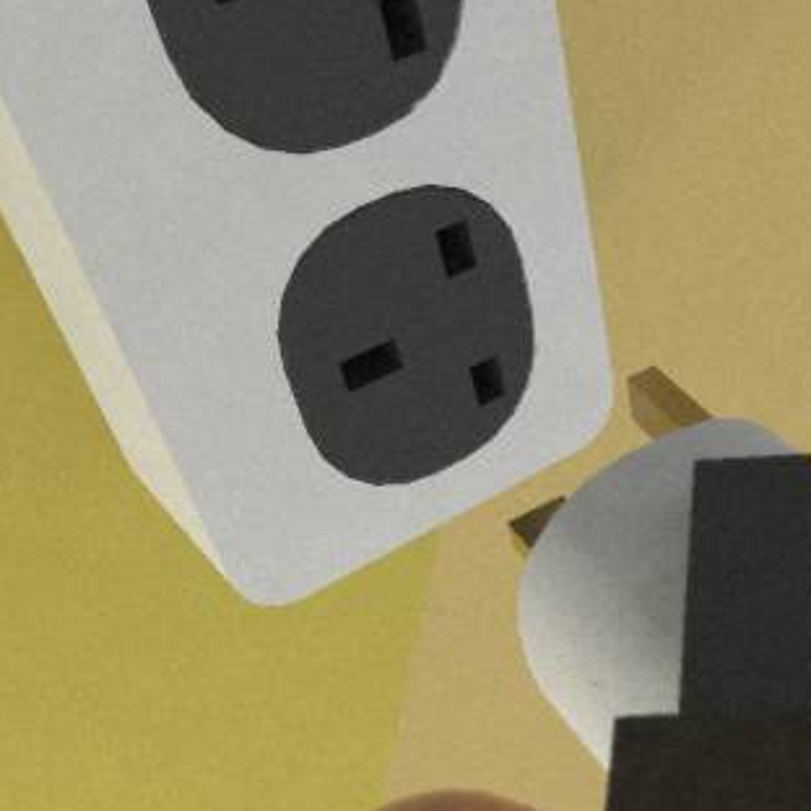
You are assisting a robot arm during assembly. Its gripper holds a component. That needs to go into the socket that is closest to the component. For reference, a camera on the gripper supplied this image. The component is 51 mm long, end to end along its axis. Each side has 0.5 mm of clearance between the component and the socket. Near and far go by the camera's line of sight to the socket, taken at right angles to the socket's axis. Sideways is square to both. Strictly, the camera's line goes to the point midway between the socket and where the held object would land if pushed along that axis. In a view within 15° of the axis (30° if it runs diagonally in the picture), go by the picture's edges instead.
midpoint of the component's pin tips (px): [587, 492]
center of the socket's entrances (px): [417, 344]
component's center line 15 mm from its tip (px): [652, 558]
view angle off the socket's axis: 38.0°
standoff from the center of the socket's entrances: 44.2 mm
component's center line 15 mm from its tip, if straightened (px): [660, 551]
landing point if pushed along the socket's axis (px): [408, 348]
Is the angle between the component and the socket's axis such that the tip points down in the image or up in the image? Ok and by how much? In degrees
up, 5.1°
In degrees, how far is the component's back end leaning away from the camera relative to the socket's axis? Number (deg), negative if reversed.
-1.1
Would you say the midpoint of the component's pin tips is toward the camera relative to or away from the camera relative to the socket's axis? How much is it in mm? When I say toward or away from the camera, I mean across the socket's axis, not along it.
toward, 0.7 mm
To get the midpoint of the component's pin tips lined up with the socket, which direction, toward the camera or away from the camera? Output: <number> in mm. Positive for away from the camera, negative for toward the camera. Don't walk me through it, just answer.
0.7
